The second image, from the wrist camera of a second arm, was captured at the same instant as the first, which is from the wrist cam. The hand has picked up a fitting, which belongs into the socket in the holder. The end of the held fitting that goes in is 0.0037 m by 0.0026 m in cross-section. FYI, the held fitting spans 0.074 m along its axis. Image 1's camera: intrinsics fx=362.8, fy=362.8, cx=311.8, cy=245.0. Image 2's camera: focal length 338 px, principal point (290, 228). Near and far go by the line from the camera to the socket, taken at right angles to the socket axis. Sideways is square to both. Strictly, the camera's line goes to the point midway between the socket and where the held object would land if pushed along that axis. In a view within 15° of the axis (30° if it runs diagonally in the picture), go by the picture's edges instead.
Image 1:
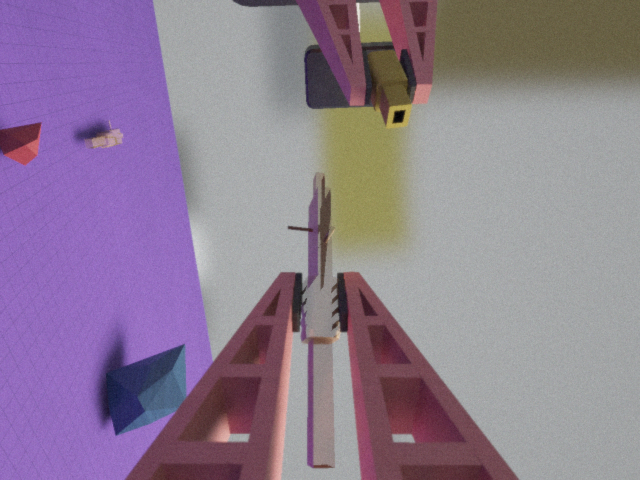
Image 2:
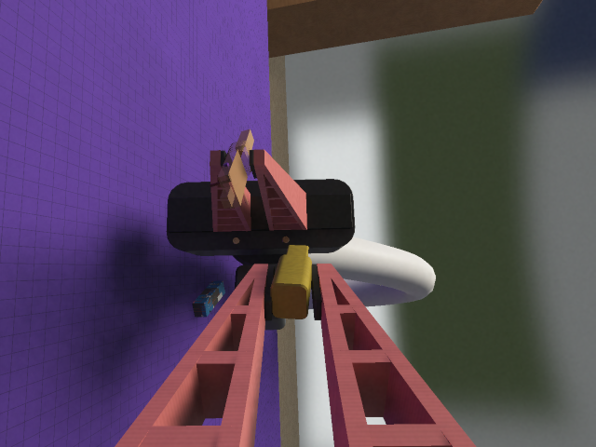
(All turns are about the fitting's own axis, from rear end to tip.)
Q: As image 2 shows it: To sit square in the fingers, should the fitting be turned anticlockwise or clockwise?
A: Clockwise
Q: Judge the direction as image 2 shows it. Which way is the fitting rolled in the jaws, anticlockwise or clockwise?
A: Anticlockwise
